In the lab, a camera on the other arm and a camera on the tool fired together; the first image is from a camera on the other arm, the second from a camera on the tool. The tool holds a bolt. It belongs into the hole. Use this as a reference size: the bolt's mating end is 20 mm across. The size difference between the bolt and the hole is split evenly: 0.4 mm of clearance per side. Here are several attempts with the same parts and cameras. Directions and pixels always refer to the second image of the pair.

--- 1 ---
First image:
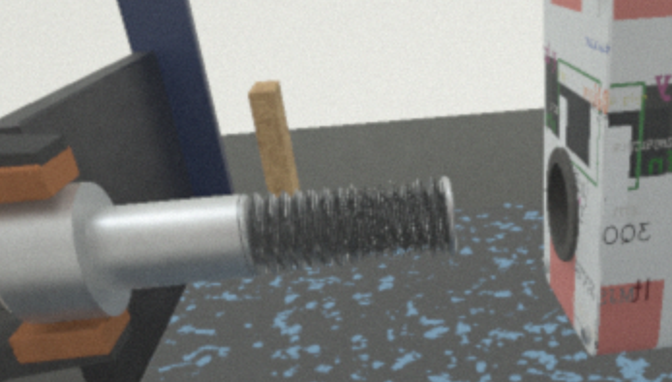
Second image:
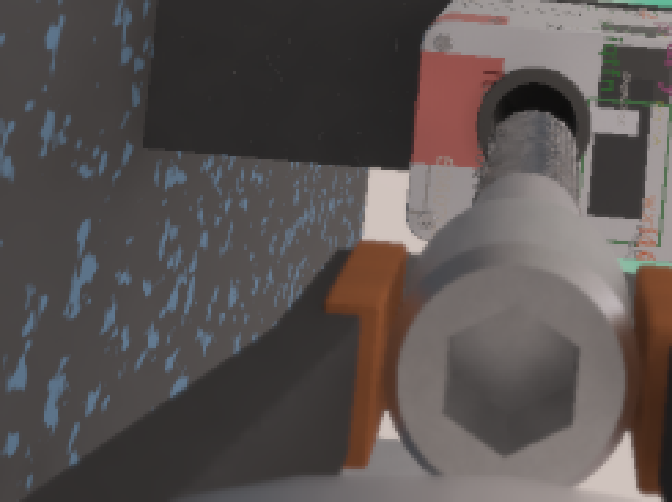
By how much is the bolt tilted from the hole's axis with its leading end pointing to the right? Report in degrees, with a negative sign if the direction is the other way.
0.0
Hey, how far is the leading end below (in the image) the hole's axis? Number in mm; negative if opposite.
0.0
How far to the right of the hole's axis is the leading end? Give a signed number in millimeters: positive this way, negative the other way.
0.0
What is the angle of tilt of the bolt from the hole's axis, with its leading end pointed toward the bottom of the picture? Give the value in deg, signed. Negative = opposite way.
0.0
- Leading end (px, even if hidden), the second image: (531, 155)
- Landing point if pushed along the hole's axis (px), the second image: (534, 126)

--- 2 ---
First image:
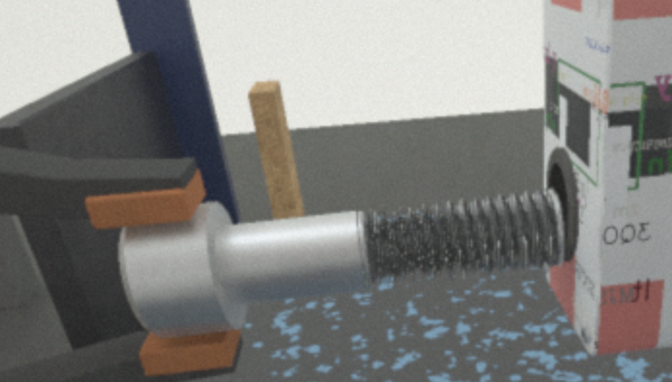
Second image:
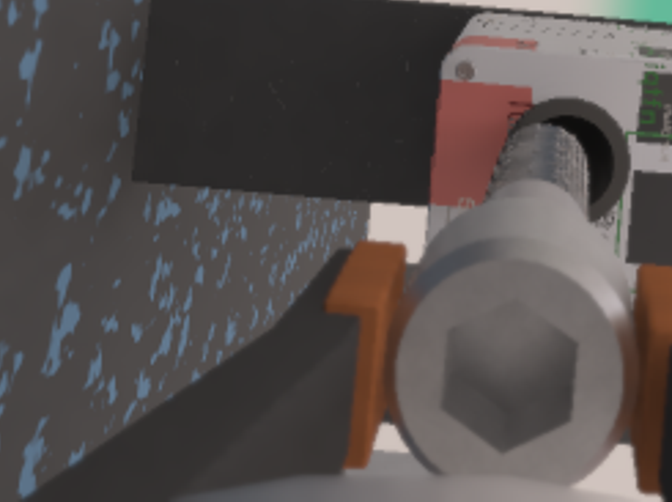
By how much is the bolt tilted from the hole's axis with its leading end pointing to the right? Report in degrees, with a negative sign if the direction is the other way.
1.4
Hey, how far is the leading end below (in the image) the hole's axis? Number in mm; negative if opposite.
0.9
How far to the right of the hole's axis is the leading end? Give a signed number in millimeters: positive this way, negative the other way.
-5.3
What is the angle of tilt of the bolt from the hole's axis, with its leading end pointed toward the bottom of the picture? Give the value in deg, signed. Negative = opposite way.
1.6
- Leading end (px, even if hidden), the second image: (541, 168)
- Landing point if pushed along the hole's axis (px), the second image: (541, 168)

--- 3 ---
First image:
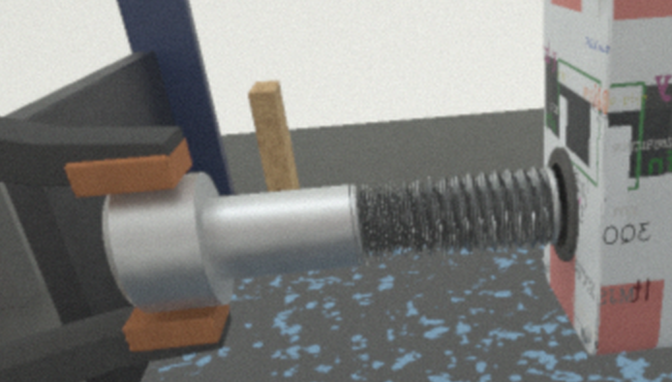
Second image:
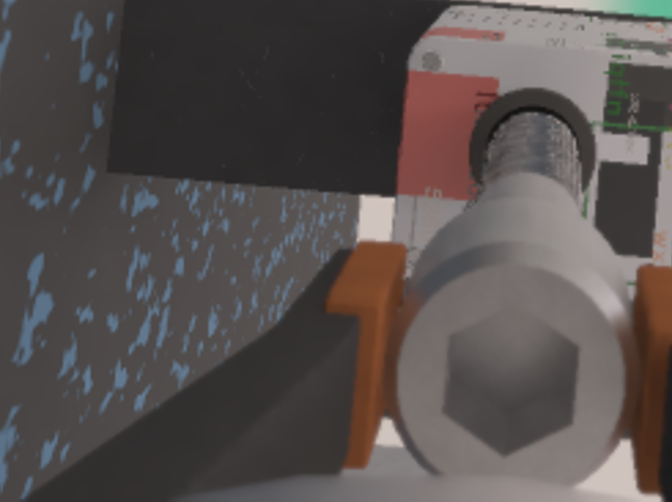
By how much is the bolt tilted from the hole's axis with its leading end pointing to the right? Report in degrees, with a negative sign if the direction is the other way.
0.2
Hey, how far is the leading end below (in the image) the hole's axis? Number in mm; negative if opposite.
0.2
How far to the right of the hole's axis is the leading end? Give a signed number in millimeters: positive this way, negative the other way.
0.2
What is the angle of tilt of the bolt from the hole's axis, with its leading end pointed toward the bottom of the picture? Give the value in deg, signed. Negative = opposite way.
0.1
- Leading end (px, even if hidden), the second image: (533, 156)
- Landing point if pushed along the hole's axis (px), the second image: (533, 154)
